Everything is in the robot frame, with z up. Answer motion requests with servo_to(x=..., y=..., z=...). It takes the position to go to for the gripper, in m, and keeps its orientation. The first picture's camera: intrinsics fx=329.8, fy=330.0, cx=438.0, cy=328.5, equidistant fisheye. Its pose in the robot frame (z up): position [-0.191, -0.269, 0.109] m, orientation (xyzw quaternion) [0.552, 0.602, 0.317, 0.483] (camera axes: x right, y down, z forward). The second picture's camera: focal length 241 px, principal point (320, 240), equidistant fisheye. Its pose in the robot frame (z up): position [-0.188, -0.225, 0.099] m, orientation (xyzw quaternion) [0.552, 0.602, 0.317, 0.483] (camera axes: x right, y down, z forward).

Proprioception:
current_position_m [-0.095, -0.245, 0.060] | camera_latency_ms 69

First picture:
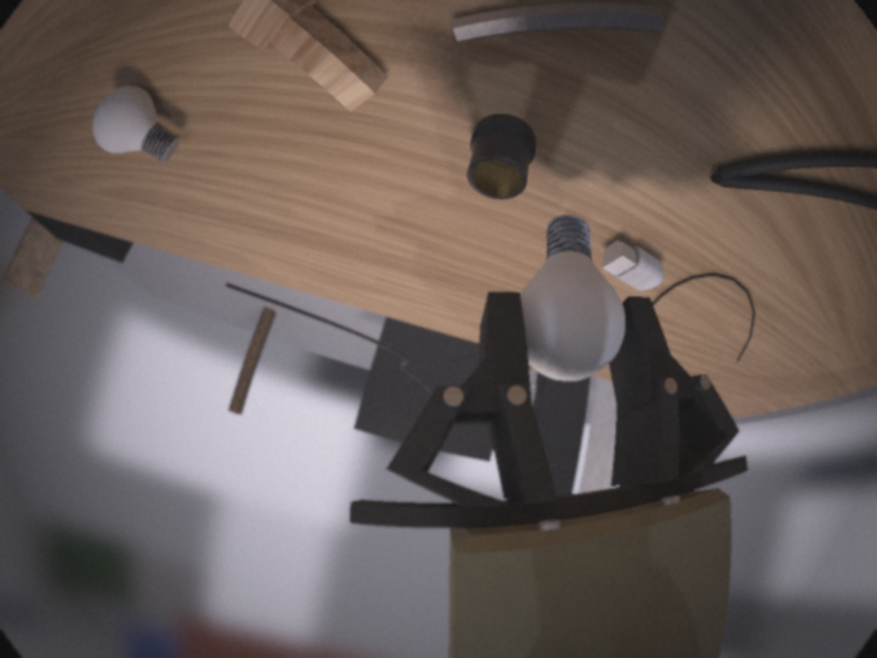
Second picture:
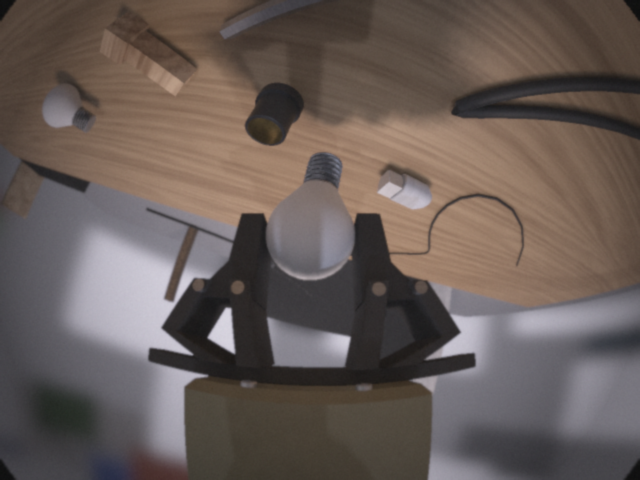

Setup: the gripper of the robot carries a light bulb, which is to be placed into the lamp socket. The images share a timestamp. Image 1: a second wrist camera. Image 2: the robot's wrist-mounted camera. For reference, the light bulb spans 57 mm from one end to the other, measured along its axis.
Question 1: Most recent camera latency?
69 ms
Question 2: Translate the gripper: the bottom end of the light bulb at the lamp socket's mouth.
servo_to(x=-0.111, y=-0.274, z=0.058)
